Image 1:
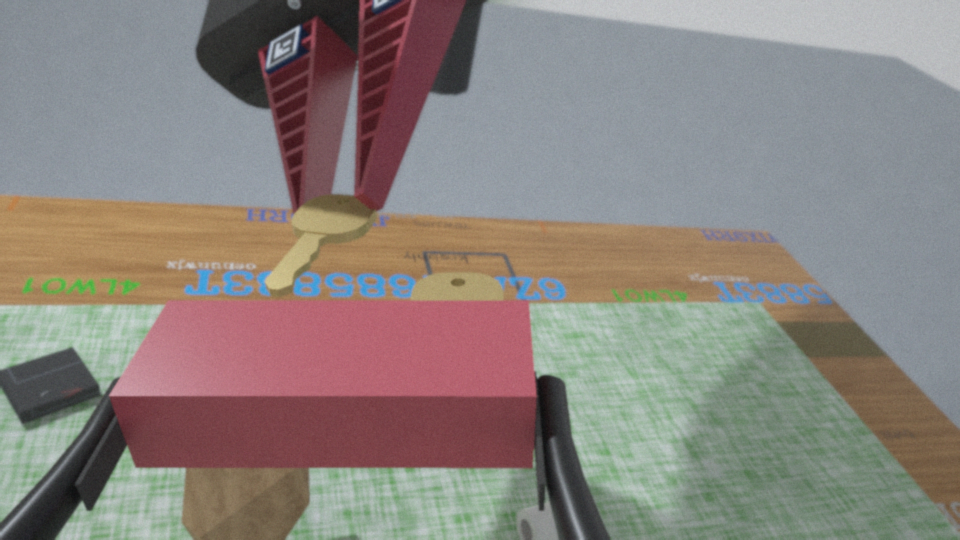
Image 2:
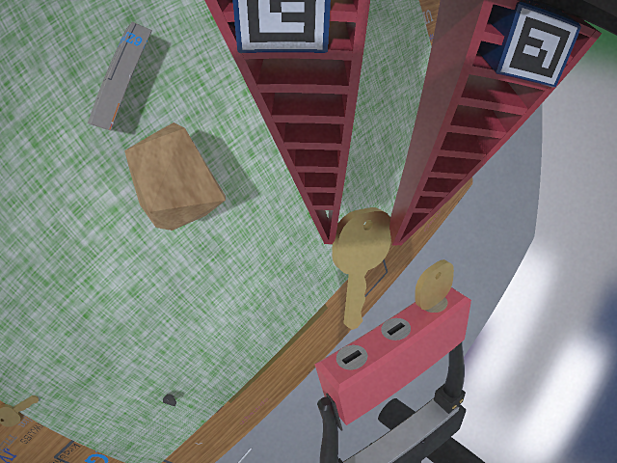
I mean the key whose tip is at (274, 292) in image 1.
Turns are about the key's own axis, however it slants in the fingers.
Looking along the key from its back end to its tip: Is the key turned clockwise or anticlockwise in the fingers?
anticlockwise

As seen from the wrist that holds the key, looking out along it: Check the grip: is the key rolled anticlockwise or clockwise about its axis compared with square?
anticlockwise

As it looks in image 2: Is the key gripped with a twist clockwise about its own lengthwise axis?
no

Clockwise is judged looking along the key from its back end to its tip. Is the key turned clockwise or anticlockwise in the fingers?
anticlockwise
